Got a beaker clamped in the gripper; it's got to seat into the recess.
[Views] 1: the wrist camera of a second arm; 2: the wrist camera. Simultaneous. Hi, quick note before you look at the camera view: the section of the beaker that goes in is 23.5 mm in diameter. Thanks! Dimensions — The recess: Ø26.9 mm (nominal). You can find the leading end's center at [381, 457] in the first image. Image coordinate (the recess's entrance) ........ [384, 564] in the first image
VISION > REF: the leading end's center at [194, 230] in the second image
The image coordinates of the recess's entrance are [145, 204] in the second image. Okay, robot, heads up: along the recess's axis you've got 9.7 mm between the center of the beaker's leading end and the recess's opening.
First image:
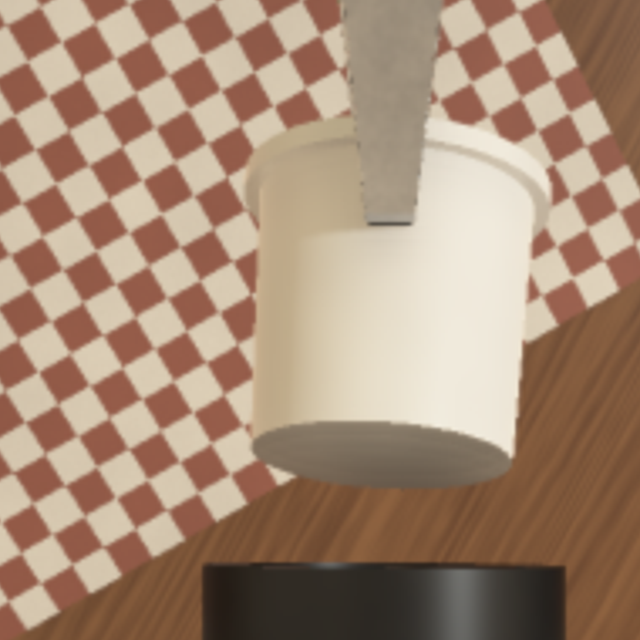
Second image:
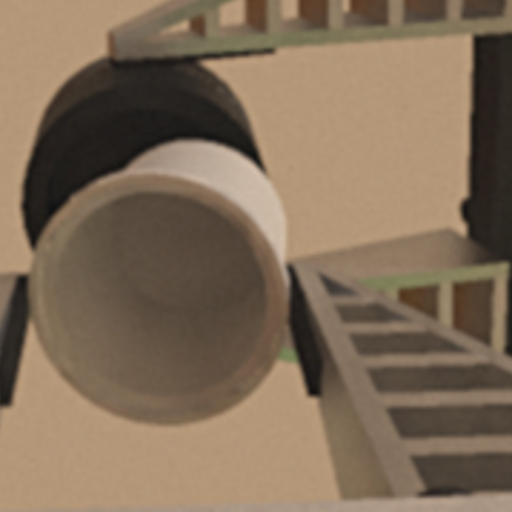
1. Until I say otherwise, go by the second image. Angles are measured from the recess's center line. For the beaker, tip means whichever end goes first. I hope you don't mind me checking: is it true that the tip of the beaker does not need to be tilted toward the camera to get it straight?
No
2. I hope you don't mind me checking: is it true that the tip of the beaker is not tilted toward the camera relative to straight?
Yes
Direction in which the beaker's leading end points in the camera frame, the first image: [-0.06, 0.97, -0.24]
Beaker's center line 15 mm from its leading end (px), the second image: [174, 268]
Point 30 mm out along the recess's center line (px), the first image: [387, 247]
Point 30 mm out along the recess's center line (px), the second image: [146, 291]
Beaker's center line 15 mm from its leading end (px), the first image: [391, 300]
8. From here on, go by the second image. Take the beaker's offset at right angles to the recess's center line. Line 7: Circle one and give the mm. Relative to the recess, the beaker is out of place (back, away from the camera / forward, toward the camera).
Back, away from the camera, 0.6 mm
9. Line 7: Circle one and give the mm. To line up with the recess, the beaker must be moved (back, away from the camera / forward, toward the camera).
Forward, toward the camera, 0.6 mm
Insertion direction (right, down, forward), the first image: [-0.01, 1.00, -0.04]
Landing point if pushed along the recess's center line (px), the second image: [191, 205]
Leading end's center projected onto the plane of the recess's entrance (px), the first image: [380, 566]
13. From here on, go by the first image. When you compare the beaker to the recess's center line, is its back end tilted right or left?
Right
